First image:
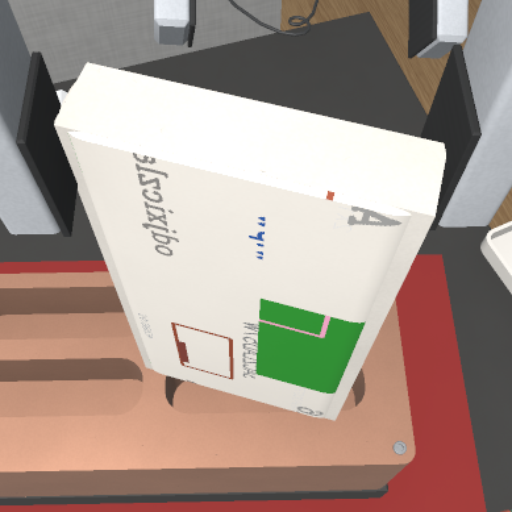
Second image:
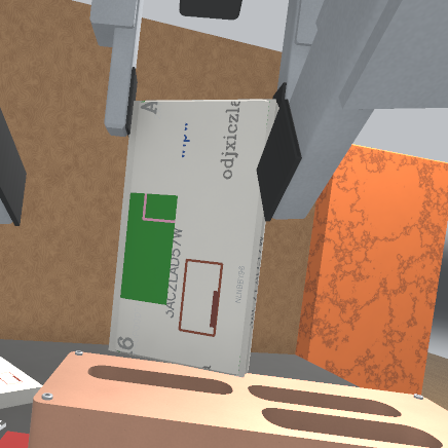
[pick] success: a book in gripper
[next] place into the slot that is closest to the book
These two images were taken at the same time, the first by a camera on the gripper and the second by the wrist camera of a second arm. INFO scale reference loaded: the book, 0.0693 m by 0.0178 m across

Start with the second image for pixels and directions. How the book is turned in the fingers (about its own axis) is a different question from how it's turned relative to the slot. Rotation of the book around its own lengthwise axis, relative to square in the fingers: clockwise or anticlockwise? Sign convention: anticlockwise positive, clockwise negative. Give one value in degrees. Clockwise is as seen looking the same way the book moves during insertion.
-17

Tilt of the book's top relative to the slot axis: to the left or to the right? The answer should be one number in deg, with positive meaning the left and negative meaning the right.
1

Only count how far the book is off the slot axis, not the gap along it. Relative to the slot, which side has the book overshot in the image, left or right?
Right

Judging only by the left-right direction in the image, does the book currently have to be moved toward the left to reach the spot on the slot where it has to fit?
Yes

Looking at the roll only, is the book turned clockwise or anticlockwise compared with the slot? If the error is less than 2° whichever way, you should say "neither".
clockwise

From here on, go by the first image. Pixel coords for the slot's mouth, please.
(265, 383)

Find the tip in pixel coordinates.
(243, 372)

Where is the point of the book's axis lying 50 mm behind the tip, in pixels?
(244, 313)

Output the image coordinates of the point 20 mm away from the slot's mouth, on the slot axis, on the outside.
(266, 364)

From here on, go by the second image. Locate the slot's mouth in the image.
(159, 379)

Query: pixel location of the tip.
(177, 359)

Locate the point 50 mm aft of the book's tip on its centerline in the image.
(188, 260)

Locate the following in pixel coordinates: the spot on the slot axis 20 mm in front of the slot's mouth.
(164, 340)

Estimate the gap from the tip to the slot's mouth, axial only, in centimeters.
1.12 cm

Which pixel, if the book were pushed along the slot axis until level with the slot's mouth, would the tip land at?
(174, 381)

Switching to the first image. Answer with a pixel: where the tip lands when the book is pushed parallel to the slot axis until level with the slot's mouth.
(244, 382)

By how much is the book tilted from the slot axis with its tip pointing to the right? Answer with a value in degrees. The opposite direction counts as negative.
-1

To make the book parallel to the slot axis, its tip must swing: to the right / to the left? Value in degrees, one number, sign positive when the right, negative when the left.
1
